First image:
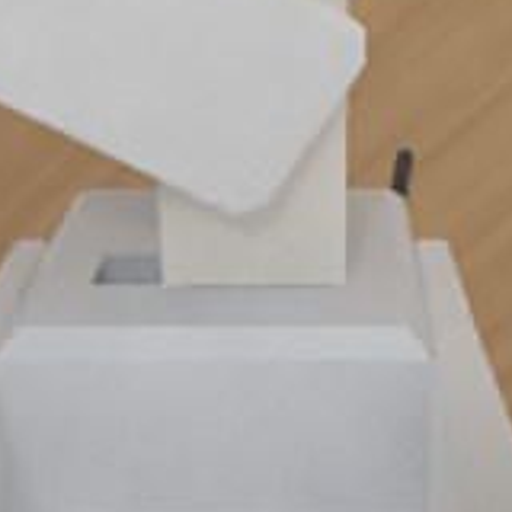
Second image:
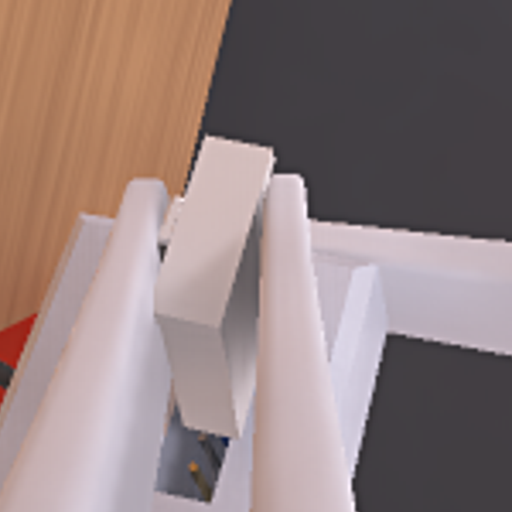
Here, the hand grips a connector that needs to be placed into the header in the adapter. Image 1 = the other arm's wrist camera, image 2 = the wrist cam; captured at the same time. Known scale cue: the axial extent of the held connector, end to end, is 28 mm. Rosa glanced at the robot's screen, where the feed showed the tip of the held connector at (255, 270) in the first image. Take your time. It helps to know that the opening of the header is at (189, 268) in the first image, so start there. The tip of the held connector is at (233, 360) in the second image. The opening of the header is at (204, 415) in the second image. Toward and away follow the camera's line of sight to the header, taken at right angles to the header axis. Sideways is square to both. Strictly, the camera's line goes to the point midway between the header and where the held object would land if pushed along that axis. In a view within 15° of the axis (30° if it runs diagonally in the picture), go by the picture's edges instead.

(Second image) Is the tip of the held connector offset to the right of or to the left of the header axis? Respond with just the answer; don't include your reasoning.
Right

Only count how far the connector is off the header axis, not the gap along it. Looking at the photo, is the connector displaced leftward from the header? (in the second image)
No
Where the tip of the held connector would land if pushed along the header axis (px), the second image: (234, 362)
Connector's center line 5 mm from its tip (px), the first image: (254, 218)
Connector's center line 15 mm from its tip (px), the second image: (222, 294)

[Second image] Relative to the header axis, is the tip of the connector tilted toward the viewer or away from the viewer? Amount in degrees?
4.2° away

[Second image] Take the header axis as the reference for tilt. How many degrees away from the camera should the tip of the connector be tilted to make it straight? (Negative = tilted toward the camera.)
-4.2°
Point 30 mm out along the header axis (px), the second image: (133, 267)
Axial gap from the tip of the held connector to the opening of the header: 0 mm

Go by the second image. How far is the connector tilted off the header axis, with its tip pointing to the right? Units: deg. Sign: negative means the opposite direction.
-4.9

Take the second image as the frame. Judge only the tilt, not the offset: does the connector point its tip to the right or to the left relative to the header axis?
Left
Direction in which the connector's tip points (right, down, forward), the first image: [0.00, 0.92, 0.39]
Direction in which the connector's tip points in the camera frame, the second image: [0.02, 0.61, 0.79]

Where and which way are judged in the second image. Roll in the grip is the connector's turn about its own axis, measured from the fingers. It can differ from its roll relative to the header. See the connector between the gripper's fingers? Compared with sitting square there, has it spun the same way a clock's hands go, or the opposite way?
It has spun the same way as a clock's hands, by 15.5°.

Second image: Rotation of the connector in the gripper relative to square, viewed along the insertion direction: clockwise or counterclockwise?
Clockwise
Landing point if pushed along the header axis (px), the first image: (255, 275)
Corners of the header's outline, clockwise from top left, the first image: (103, 254), (282, 254), (280, 284), (91, 284)

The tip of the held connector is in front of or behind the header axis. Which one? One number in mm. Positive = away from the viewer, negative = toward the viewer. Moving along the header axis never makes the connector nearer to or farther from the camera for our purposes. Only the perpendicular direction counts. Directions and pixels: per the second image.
+4

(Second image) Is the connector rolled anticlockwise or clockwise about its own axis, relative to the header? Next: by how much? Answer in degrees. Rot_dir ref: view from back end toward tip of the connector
0.6° anticlockwise

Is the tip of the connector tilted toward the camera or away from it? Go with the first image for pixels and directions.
away

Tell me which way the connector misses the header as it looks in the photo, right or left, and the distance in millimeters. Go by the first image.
Right, 6 millimeters

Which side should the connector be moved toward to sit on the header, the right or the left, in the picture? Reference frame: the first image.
left
